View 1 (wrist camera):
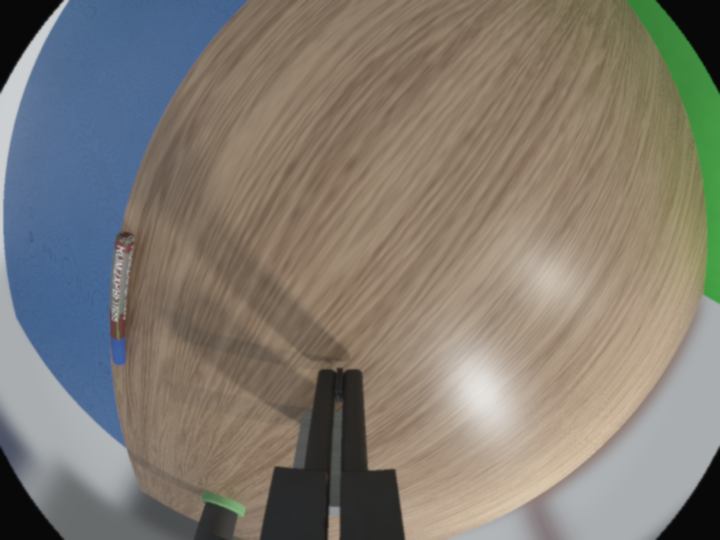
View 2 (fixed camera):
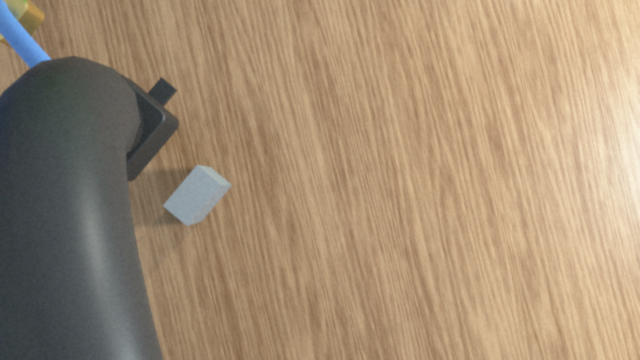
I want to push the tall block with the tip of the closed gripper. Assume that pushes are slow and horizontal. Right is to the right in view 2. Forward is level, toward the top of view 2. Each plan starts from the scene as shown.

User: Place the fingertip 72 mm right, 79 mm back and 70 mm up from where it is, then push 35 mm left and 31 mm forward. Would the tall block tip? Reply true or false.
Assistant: true

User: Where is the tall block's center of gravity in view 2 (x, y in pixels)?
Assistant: [199, 194]

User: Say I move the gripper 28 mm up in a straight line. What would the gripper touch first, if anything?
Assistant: Nothing

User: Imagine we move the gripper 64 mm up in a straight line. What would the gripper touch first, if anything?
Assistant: Nothing

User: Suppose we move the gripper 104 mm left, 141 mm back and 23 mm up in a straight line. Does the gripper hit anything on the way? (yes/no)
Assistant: no
